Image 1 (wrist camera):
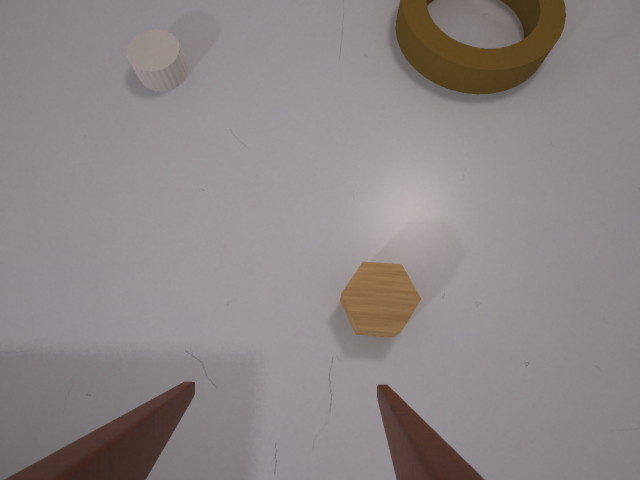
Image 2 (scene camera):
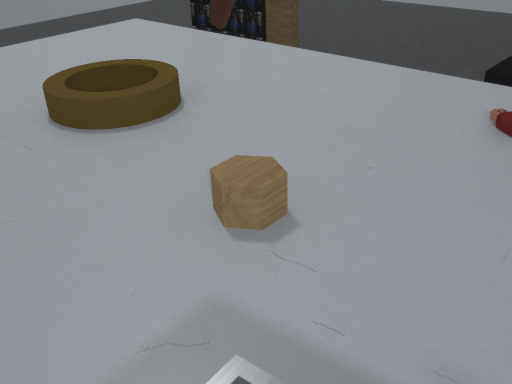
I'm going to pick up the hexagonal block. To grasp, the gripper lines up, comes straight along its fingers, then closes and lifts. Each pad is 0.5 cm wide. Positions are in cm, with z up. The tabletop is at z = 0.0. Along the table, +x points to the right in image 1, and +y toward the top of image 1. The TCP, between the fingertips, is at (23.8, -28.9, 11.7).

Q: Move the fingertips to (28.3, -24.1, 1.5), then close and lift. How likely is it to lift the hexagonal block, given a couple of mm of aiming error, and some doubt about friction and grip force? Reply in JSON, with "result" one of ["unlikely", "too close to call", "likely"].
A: {"result": "likely"}
